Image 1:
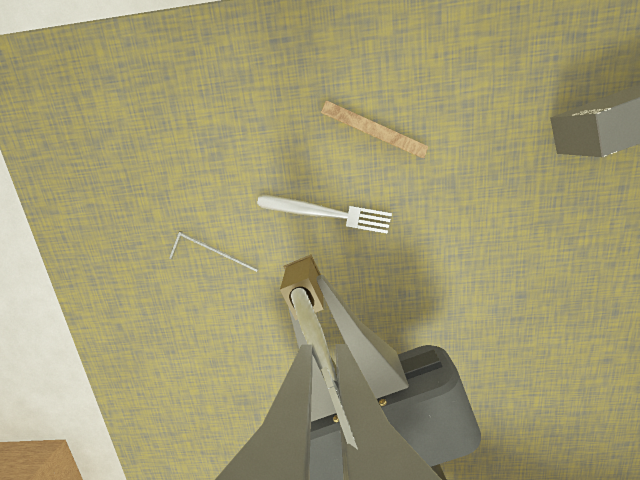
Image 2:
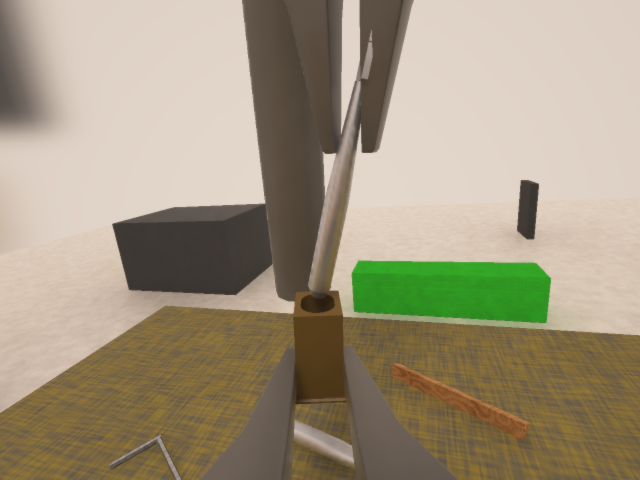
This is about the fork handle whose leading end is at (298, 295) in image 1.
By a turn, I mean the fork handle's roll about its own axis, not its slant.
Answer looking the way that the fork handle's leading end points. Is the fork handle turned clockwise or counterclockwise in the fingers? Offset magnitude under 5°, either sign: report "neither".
Counterclockwise

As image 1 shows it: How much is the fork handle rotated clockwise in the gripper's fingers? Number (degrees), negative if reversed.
-23

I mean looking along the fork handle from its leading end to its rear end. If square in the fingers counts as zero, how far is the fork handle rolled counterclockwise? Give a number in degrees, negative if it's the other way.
-23

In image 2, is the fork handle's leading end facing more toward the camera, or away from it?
Away
